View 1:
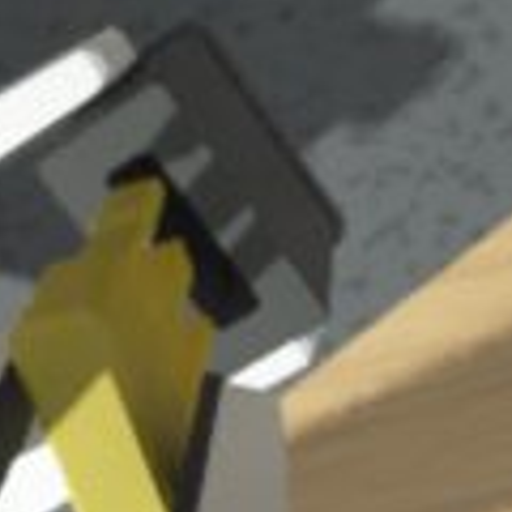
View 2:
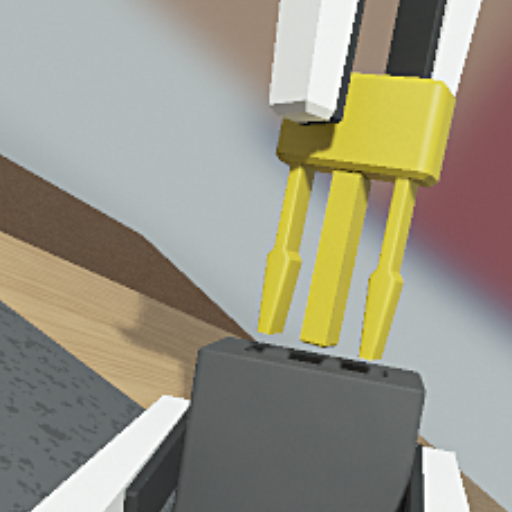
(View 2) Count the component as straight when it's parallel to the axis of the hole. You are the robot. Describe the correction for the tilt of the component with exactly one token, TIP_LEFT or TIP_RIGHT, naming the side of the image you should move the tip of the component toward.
TIP_RIGHT
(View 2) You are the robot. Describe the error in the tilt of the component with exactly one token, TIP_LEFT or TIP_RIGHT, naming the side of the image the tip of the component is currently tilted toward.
TIP_LEFT
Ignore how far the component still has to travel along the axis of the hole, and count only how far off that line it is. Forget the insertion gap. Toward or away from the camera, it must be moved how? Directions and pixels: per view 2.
Away from the camera
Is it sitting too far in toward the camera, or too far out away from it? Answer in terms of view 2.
Too far in toward the camera
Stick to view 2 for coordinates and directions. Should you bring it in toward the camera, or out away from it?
Out away from it
